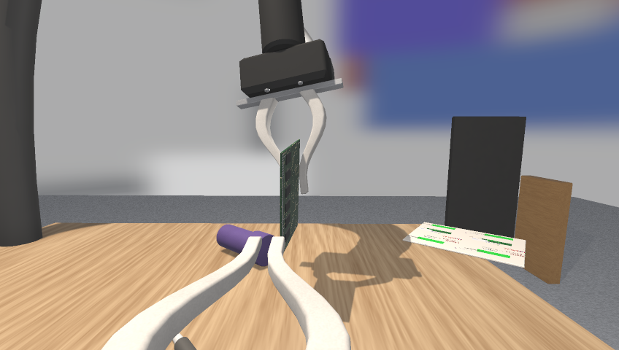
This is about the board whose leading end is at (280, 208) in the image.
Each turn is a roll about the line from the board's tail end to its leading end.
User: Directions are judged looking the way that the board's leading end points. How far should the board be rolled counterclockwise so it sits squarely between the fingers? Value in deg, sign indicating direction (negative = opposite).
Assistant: -14
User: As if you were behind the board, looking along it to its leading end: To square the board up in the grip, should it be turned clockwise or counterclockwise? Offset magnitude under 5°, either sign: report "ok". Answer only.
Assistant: clockwise
